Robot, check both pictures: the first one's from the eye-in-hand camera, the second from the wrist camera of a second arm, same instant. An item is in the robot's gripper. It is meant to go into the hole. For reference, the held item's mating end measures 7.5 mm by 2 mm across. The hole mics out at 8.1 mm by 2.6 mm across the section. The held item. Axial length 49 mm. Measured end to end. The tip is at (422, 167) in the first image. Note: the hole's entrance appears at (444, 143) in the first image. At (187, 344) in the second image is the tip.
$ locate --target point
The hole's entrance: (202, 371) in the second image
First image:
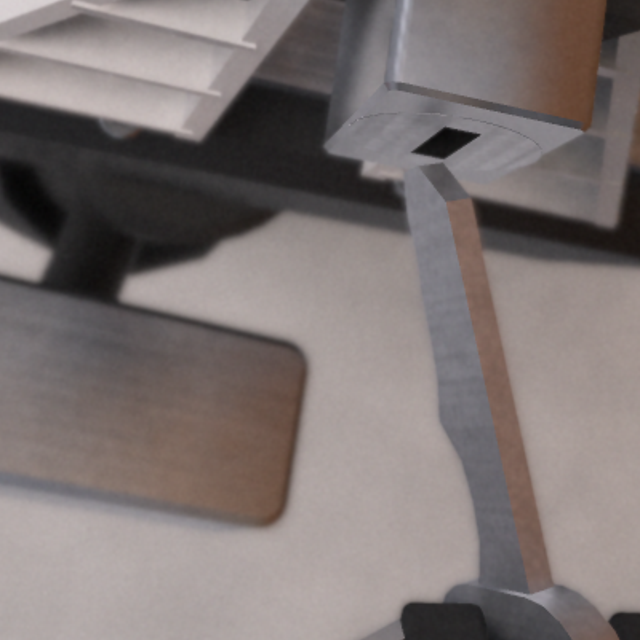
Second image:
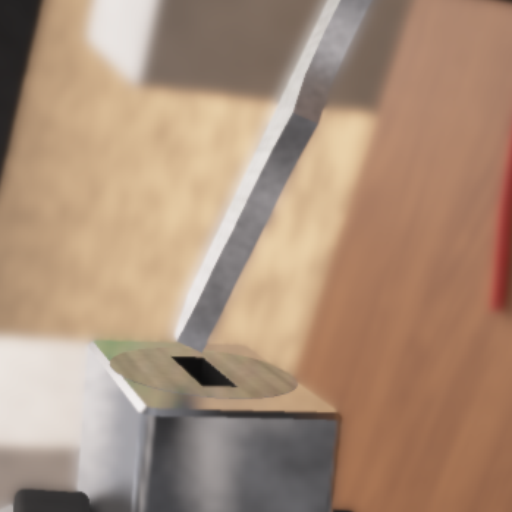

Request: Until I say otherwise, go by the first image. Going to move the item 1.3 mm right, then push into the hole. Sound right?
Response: No. Swing the item's back end 20° left and 6° closer to the camera, pivoting on its tip. Turn it 11° counterclockwise, as seen from its back end. Then make that move, and push it straight in.

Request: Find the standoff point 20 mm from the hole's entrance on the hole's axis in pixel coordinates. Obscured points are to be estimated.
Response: (405, 429)

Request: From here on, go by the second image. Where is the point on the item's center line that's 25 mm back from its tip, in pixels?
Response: (340, 22)

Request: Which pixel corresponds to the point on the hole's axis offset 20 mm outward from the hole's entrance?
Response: (227, 94)

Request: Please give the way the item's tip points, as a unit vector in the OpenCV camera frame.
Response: [-0.41, 0.91, 0.11]

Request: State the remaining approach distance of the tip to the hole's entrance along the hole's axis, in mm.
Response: 2.0 mm

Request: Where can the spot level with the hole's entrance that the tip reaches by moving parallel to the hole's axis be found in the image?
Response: (185, 371)

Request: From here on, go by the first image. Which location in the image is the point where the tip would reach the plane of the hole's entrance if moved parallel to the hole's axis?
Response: (426, 139)
